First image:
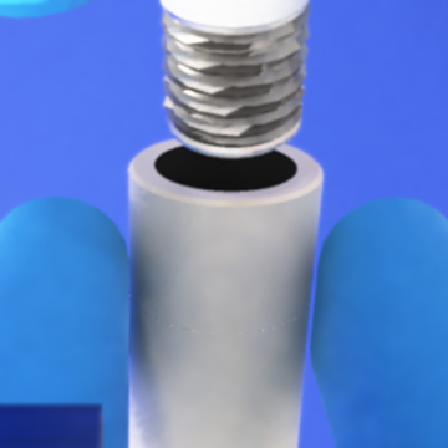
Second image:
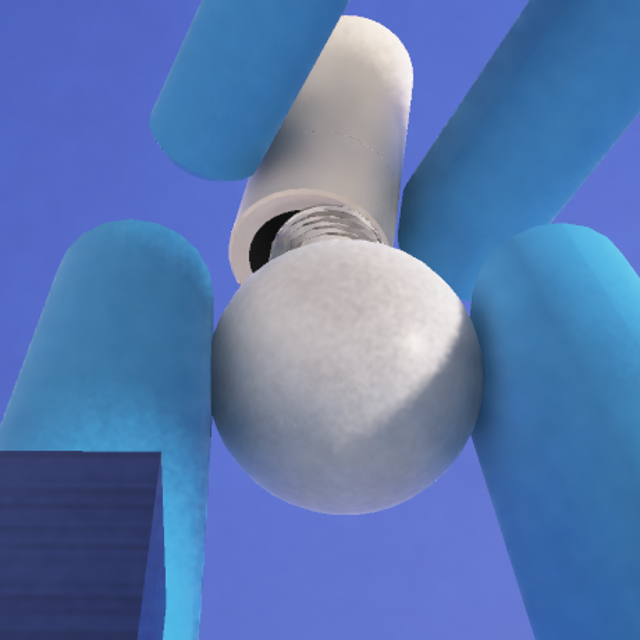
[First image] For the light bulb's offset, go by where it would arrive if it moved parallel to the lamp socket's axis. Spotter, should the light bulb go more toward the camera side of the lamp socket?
No
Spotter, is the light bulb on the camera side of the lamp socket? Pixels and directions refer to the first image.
Yes
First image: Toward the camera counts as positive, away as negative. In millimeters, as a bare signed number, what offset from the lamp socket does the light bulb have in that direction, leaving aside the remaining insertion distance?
5.8
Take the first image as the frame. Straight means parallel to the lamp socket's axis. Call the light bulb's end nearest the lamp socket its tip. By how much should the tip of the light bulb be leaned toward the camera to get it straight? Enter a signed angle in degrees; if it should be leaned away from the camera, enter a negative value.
15°
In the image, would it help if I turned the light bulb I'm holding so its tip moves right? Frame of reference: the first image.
No
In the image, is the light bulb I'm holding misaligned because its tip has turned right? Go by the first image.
Yes
